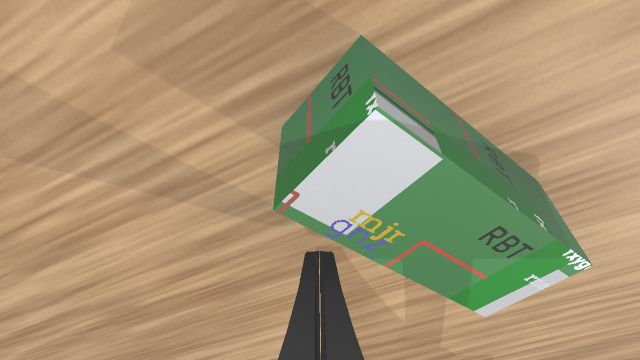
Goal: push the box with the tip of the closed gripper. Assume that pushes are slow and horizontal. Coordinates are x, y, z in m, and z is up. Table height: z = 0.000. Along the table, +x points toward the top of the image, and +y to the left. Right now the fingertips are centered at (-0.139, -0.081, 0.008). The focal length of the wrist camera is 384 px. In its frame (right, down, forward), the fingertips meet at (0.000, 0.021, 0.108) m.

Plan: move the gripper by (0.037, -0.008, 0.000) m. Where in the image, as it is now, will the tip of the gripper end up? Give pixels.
(353, 151)

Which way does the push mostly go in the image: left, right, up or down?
up

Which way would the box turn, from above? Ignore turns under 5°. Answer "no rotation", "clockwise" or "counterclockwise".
clockwise
